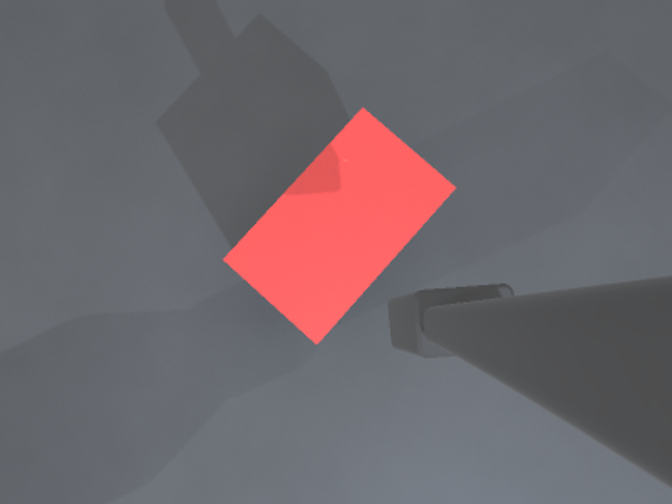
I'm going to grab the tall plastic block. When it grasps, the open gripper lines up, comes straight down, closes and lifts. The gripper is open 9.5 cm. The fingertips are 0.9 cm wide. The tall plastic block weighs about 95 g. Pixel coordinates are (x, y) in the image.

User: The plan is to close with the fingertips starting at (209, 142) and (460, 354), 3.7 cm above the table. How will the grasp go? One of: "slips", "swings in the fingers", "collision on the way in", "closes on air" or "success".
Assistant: success
